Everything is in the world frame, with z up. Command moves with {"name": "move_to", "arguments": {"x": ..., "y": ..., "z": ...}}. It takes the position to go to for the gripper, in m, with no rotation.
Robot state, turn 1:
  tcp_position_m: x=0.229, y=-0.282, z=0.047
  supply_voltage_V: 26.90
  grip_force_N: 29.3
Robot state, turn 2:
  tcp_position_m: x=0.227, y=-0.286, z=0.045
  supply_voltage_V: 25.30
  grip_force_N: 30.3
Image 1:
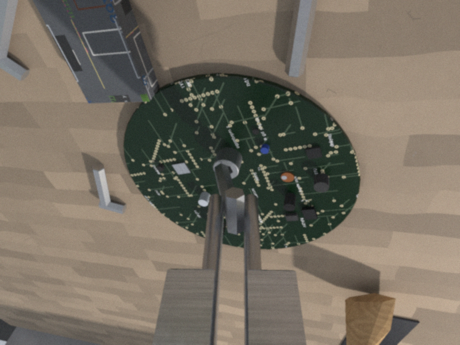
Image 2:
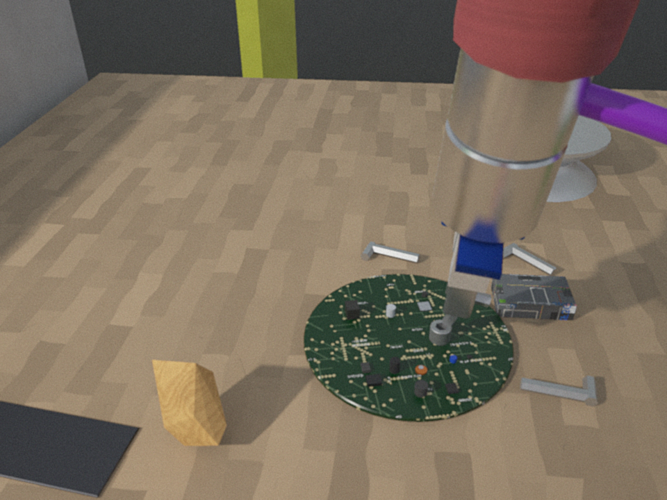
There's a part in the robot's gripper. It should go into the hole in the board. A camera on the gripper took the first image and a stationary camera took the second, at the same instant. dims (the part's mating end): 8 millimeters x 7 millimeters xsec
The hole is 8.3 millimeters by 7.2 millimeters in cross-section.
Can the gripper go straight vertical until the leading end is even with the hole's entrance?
{"name": "move_to", "arguments": {"x": 0.227, "y": -0.286, "z": 0.042}}
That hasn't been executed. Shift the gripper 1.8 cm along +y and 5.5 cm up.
{"name": "move_to", "arguments": {"x": 0.227, "y": -0.268, "z": 0.100}}
